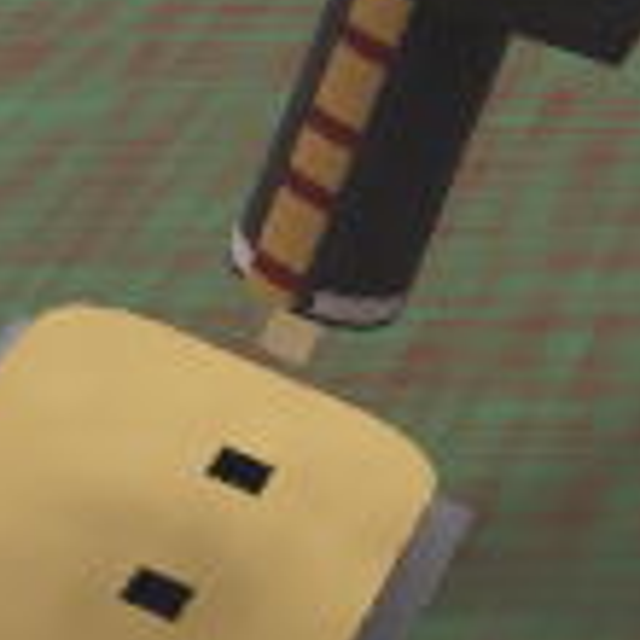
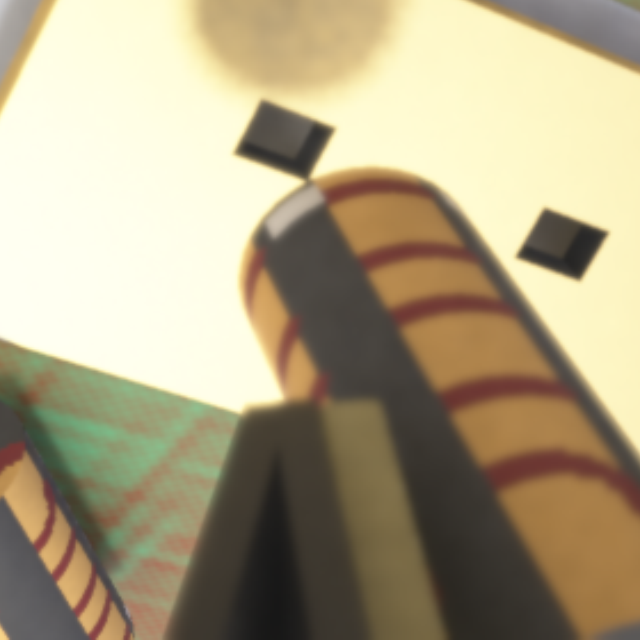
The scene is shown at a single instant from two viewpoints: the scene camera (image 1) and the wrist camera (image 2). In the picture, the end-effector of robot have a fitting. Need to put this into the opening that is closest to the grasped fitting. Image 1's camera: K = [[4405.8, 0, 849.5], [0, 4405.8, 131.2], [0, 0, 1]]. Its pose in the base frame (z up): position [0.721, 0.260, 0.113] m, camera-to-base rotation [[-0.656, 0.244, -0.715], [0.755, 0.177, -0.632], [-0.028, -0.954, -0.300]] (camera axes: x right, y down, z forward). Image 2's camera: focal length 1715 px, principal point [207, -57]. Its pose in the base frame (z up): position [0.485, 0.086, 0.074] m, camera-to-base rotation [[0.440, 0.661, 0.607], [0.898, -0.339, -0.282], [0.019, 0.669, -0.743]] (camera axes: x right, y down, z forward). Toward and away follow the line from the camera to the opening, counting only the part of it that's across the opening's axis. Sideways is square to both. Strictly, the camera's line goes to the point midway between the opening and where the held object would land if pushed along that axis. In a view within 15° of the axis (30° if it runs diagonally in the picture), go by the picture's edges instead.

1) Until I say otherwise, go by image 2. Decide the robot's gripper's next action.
It's lined up and straight, so push it straight in.
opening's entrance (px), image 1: [240, 470]
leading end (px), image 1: [289, 344]
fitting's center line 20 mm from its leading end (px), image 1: [401, 66]
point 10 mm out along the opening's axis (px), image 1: [294, 335]
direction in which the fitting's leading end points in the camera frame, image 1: [-0.38, 0.87, 0.32]
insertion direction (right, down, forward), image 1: [-0.38, 0.87, 0.32]
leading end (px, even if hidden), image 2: [332, 224]
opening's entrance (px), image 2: [284, 141]
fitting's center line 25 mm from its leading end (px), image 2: [524, 553]
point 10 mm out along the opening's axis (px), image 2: [336, 230]
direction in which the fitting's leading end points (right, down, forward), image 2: [-0.22, -0.34, 0.91]
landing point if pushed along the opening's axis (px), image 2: [284, 142]
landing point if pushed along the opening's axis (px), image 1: [239, 470]
